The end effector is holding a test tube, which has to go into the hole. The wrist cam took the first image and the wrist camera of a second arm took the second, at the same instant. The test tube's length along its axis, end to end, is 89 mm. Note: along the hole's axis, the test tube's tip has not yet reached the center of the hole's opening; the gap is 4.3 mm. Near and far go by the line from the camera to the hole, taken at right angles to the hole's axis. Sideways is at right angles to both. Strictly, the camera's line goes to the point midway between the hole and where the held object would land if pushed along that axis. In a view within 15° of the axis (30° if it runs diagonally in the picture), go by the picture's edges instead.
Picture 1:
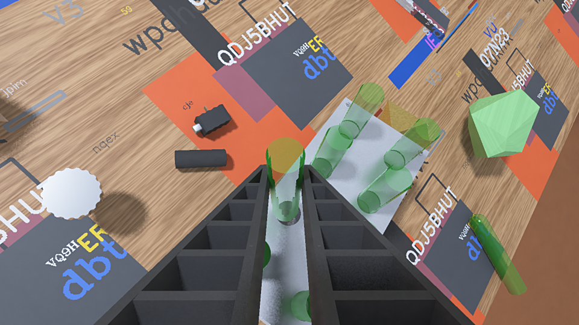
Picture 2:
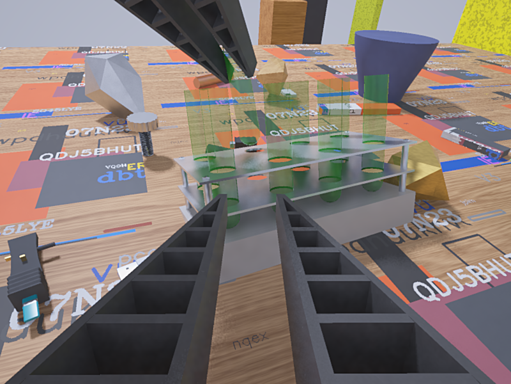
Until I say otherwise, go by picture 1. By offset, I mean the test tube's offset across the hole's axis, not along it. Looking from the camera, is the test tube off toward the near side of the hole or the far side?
Near side
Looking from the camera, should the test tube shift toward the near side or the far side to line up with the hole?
Far side
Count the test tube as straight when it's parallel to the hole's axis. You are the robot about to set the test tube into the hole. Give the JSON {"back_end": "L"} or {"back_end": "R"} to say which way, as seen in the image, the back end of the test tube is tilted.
{"back_end": "L"}
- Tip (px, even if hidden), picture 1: [285, 211]
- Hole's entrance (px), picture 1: [288, 213]
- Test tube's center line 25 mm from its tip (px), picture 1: [285, 200]
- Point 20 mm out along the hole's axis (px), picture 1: [292, 205]
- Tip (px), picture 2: [251, 144]
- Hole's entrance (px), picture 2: [255, 150]
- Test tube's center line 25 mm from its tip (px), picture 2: [245, 112]
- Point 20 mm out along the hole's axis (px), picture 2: [253, 124]
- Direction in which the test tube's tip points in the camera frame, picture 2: [0.18, 0.95, 0.25]
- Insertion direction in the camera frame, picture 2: [0.08, 0.94, 0.32]
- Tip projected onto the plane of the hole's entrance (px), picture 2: [252, 150]
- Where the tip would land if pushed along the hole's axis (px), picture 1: [284, 213]
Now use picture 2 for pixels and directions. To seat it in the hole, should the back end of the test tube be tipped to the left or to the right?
right
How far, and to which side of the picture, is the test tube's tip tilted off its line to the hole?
6° to the right
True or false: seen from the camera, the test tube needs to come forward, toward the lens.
True
